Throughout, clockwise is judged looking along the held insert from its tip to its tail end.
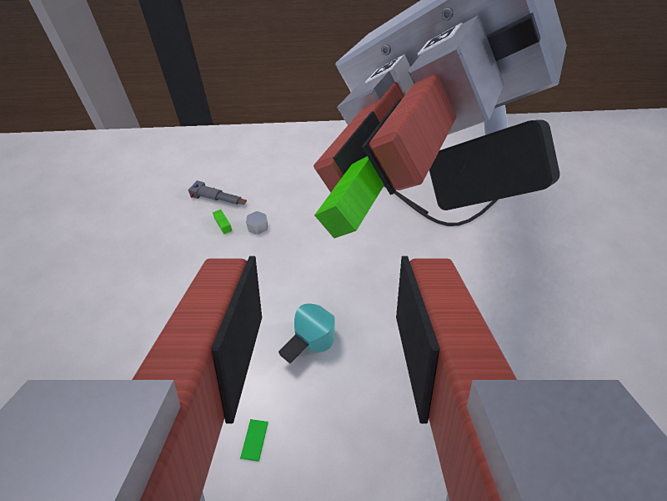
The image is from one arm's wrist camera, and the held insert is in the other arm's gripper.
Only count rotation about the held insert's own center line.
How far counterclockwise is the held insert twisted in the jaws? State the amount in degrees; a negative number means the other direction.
6
